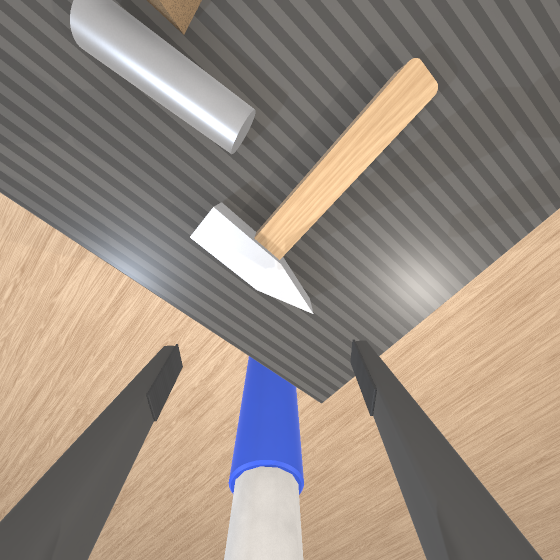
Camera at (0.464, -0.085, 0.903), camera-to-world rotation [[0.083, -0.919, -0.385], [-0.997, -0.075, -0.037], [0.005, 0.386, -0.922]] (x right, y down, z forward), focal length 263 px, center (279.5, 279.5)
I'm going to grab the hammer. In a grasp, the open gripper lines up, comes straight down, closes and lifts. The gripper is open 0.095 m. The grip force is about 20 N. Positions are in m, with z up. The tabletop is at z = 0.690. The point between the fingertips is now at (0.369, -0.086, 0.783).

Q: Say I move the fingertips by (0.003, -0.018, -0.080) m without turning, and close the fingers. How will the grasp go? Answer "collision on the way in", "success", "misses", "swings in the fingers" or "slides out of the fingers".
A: swings in the fingers

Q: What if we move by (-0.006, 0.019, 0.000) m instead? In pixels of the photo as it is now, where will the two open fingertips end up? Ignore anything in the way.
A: (148, 361) and (316, 357)

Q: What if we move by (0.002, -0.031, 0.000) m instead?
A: (237, 355) and (407, 351)

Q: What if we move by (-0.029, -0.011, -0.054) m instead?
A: (220, 341) and (340, 338)

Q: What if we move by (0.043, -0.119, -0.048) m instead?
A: (377, 269) and (517, 265)

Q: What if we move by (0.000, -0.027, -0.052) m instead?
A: (240, 312) and (368, 308)

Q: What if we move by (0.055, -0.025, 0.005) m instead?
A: (224, 268) and (429, 263)

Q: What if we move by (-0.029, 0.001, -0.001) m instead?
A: (182, 393) and (340, 389)

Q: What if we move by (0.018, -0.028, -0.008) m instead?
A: (234, 323) and (403, 318)
